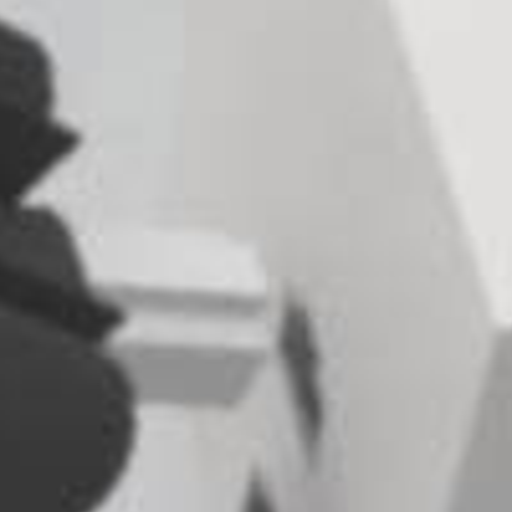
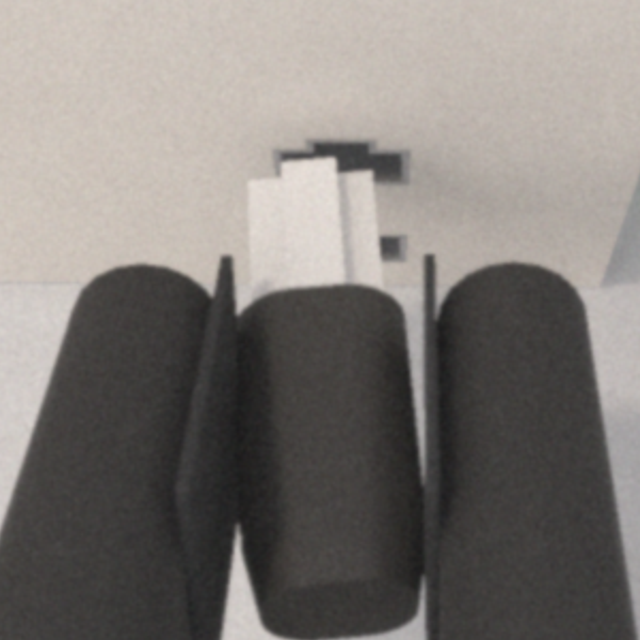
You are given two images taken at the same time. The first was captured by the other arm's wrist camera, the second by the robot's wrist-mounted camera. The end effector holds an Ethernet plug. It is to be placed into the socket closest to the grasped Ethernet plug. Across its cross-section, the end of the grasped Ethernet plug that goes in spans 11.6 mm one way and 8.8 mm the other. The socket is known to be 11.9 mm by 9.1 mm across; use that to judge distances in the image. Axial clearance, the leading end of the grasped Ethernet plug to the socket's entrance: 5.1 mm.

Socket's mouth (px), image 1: [300, 379]
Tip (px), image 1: [234, 321]
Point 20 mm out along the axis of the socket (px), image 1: [37, 400]
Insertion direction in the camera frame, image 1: [0.98, -0.08, 0.18]
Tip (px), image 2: [312, 197]
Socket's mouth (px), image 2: [342, 167]
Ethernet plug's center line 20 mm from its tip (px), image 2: [323, 368]
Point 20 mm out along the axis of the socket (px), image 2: [337, 360]
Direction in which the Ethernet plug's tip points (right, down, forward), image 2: [-0.10, -0.76, 0.65]
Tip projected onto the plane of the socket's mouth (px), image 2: [313, 148]
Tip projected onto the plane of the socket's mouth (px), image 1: [300, 315]

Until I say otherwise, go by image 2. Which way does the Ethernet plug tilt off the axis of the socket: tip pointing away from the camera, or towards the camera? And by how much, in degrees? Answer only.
18.1 degrees away

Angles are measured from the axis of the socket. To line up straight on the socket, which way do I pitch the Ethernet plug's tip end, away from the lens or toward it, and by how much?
Toward the lens, 18.1°

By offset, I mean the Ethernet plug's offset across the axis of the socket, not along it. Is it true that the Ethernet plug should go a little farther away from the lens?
Yes

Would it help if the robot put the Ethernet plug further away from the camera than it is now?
Yes

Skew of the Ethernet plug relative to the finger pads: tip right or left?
Left

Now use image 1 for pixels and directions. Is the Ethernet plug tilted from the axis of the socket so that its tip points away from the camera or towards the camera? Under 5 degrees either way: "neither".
Away

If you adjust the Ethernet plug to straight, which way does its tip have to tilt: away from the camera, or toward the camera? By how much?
Toward the camera, 17.2 degrees

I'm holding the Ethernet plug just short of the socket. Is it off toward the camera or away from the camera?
It's off toward the camera.

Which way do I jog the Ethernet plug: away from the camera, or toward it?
away
